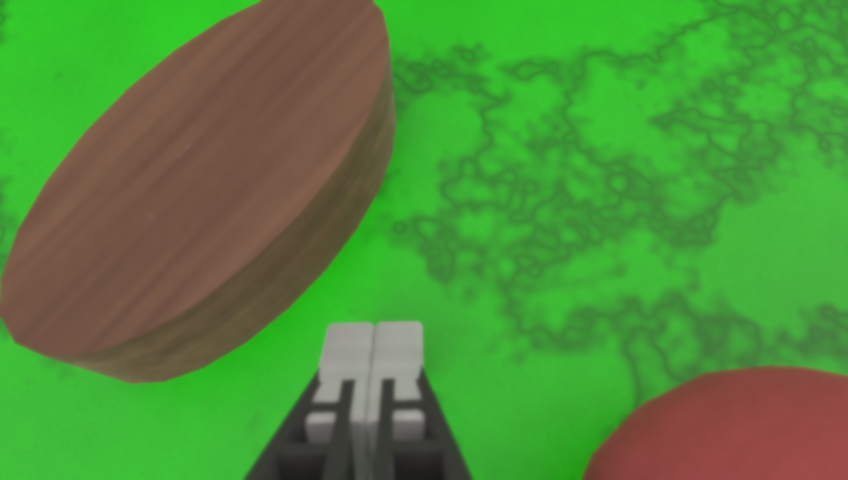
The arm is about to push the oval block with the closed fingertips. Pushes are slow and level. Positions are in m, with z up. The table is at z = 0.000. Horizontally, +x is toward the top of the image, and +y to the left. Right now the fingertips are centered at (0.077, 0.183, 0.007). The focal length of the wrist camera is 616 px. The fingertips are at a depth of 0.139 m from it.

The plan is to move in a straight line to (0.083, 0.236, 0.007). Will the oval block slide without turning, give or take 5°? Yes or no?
No
